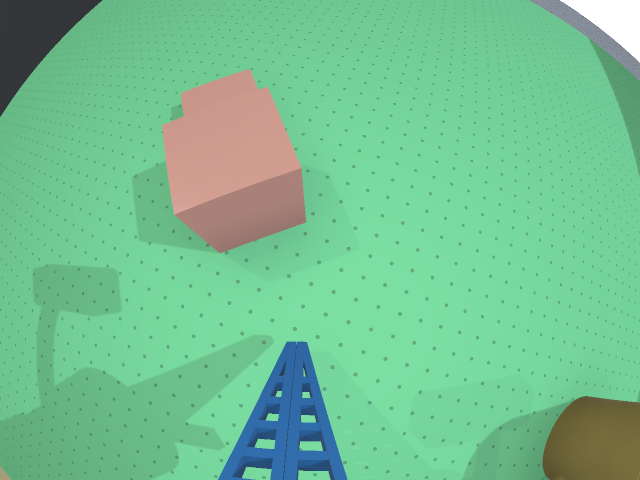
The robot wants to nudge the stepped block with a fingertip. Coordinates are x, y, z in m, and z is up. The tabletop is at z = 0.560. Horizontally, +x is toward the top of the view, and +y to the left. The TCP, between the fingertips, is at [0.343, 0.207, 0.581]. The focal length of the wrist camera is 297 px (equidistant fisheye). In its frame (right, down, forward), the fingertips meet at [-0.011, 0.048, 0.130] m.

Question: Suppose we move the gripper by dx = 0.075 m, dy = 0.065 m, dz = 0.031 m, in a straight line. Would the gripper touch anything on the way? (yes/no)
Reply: yes

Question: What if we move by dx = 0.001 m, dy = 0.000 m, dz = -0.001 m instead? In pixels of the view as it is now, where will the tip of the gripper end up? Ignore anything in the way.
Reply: [297, 343]

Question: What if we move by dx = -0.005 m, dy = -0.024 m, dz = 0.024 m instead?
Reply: [356, 361]

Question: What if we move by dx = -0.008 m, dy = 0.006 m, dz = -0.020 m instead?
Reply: [287, 358]

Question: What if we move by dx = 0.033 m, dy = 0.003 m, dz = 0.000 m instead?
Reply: [290, 275]
